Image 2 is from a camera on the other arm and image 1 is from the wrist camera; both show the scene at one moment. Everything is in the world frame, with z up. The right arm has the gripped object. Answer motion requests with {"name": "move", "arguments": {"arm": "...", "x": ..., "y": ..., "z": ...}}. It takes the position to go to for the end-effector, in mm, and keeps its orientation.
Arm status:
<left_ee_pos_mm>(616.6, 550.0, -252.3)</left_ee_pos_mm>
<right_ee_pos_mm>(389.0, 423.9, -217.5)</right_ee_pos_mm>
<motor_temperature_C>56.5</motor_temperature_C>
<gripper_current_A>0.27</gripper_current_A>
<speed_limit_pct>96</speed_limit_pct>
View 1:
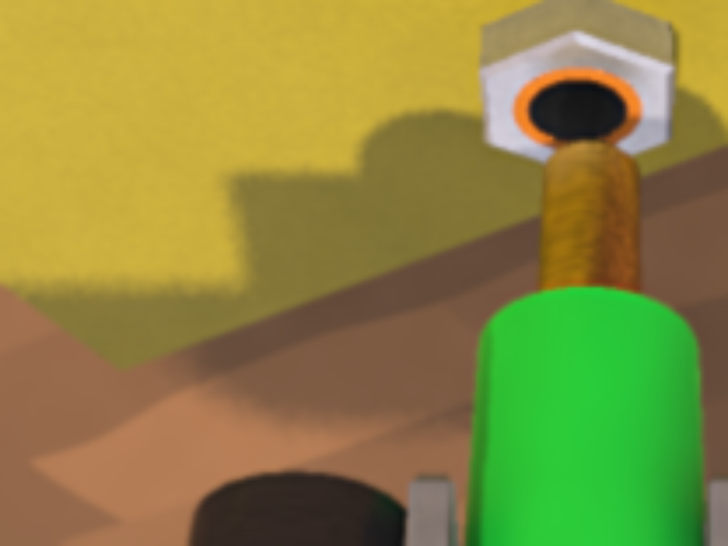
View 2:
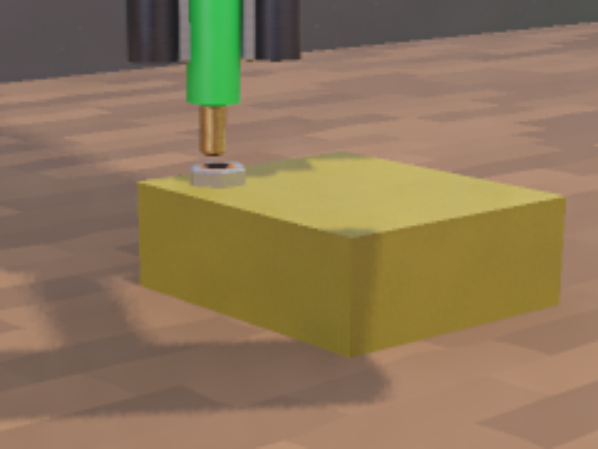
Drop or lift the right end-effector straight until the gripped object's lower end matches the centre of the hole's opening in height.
{"name": "move", "arguments": {"arm": "right", "x": 389.0, "y": 423.9, "z": -219.7}}

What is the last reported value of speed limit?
96%
